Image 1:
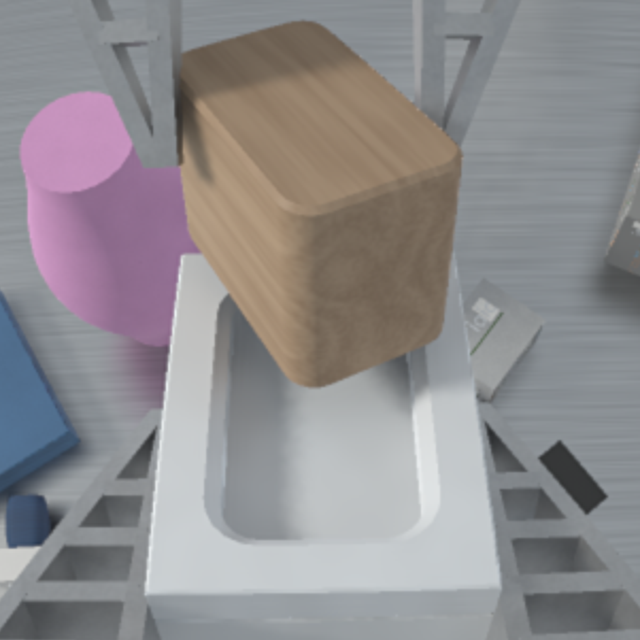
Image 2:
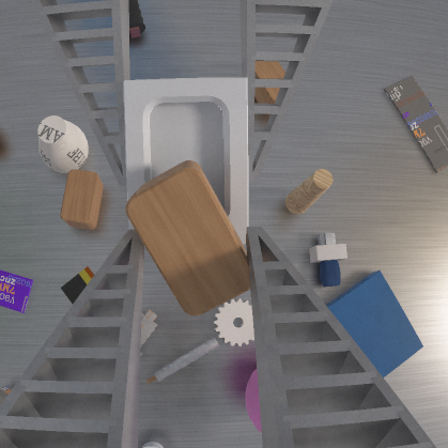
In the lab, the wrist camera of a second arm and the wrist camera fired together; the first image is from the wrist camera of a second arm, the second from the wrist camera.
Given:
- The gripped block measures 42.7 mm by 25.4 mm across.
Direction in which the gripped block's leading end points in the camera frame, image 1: [0.00, 0.60, 0.80]
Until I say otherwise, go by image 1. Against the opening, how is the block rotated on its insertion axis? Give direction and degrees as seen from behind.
Anticlockwise 28°
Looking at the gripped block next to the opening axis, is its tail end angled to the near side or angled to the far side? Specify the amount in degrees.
0 deg
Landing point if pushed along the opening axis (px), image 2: (192, 222)
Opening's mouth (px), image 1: (320, 396)
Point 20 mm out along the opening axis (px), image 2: (186, 167)
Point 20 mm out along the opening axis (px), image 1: (318, 295)
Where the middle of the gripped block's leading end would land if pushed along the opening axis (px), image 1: (309, 287)
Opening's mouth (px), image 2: (187, 163)
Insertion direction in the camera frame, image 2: [-0.01, -0.26, 0.96]
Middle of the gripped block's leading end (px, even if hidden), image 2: (192, 223)
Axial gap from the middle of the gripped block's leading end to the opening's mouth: 2.5 mm
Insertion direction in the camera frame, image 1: [0.00, 0.60, 0.80]
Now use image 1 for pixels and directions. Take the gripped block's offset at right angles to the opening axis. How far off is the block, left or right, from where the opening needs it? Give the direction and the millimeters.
1.2 mm left
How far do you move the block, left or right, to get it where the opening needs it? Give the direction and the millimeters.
1.2 mm right
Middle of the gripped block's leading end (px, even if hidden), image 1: (309, 276)
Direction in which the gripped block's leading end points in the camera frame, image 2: [-0.01, -0.26, 0.96]
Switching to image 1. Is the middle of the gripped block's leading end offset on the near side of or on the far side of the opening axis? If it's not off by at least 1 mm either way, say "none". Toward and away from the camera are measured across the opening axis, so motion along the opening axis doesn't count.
Far side
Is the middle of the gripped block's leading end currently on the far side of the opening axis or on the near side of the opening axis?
Far side
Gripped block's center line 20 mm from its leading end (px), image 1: (307, 173)
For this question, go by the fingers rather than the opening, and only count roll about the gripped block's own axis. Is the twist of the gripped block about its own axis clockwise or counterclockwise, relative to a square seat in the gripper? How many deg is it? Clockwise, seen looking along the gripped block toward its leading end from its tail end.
Counterclockwise, 28 deg
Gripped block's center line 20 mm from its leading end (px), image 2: (191, 235)
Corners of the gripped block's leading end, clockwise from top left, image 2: (135, 190), (193, 158), (246, 256), (190, 285)
